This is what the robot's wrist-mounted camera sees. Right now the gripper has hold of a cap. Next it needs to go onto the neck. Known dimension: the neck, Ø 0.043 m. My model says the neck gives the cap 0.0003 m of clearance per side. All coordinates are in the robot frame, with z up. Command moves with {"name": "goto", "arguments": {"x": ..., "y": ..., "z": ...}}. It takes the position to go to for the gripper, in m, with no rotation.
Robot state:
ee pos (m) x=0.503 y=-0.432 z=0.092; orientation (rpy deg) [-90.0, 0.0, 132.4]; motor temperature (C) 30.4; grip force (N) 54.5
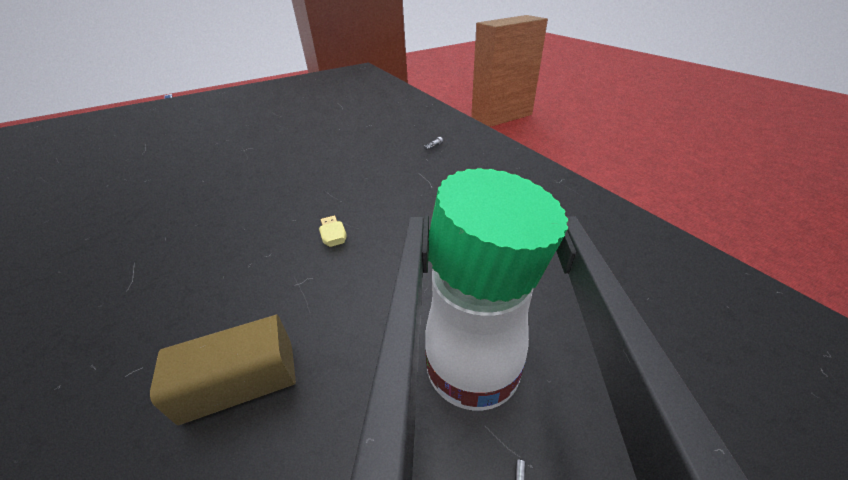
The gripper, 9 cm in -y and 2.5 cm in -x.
{"name": "goto", "arguments": {"x": 0.478, "y": -0.522, "z": 0.092}}
